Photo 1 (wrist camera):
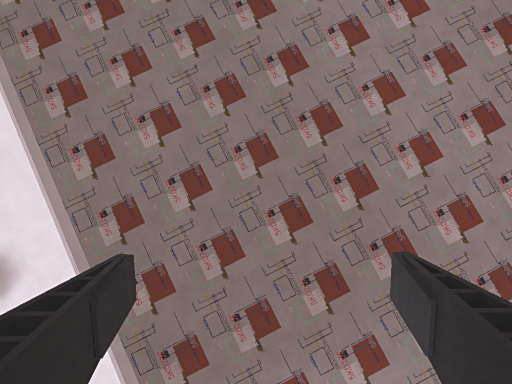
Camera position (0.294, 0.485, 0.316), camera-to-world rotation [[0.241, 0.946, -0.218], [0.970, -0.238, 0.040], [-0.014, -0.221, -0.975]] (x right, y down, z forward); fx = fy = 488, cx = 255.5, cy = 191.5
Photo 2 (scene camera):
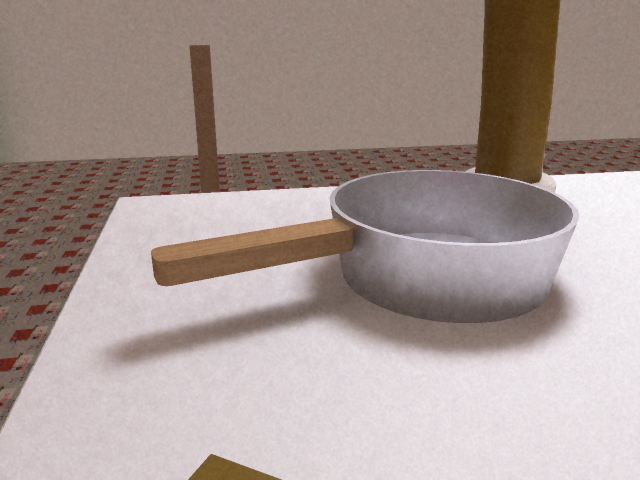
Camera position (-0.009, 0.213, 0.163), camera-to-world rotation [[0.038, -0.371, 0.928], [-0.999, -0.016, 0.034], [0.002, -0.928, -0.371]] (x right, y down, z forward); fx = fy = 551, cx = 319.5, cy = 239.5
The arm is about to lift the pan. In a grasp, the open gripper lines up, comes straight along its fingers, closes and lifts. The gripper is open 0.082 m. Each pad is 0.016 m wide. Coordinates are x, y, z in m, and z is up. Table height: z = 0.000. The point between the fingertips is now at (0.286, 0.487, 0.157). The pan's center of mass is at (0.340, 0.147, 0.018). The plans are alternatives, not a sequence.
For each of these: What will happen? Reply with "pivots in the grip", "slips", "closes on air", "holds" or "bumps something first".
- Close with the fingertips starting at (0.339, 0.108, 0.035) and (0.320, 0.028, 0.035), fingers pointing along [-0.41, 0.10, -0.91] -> pivots in the grip
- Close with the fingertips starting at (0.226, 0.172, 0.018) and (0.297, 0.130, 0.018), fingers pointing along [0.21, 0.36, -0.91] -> pivots in the grip
